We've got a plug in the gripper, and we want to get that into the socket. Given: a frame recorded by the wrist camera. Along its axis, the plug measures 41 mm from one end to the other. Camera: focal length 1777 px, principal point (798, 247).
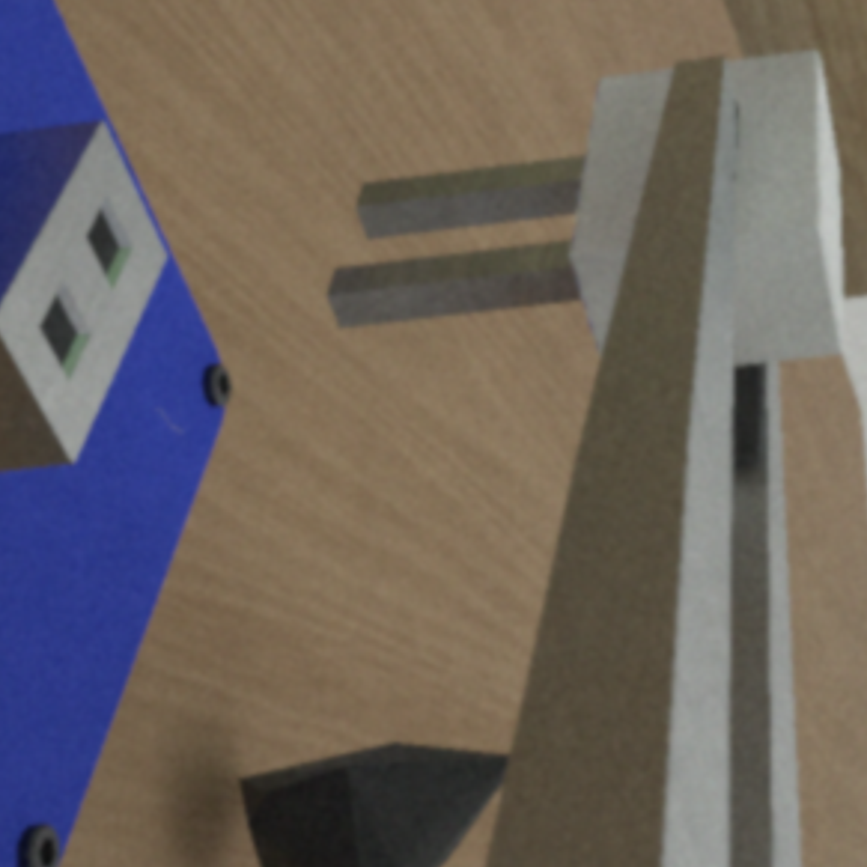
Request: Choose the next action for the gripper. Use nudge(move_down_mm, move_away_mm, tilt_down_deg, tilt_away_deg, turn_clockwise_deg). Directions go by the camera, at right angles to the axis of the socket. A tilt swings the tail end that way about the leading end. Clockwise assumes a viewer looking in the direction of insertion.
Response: nudge(0.0, 0.0, 0, 0, 0)
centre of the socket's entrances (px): (88, 285)
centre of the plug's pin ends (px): (351, 253)
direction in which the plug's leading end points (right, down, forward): [-0.99, 0.12, 0.09]
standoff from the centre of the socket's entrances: 23.5 mm
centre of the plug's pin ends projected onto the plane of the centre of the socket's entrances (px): (88, 285)
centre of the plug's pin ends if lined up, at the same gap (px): (351, 253)
